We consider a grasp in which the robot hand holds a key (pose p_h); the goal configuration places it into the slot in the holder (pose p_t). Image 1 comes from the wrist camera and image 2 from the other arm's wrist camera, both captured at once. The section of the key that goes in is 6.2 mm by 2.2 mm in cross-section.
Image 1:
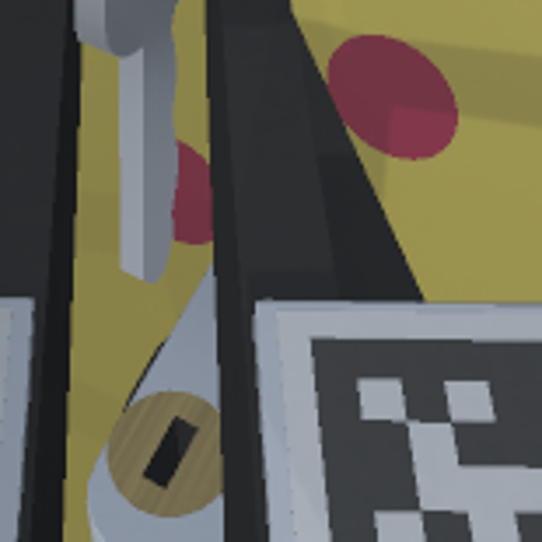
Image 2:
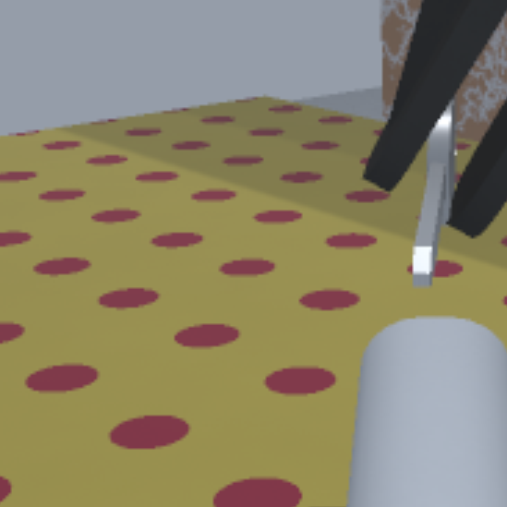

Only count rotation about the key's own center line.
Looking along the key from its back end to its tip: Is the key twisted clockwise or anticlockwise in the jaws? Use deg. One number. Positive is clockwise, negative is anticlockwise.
29
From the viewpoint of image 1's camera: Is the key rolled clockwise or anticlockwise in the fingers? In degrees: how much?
clockwise, 29°
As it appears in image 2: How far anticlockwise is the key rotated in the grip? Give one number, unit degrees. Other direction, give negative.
29
